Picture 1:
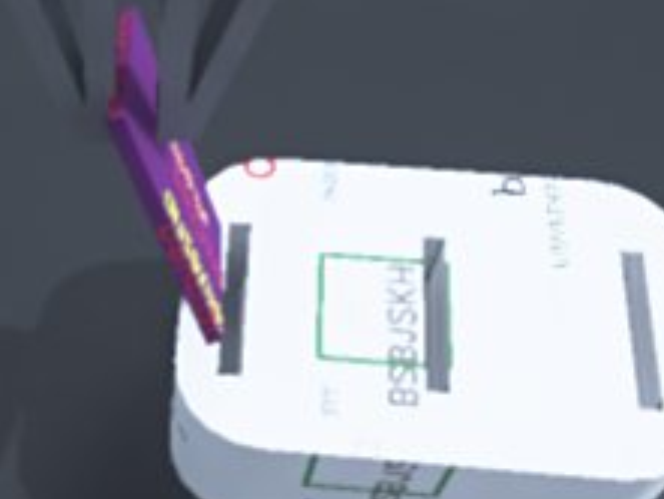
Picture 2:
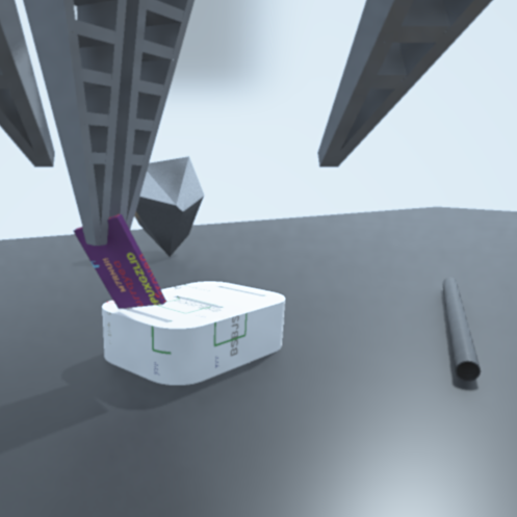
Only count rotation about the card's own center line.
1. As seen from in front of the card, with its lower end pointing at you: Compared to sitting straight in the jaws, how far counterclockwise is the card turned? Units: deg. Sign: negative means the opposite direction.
+4.1
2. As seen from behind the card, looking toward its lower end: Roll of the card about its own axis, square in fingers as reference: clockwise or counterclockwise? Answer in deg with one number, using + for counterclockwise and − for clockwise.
-4.1
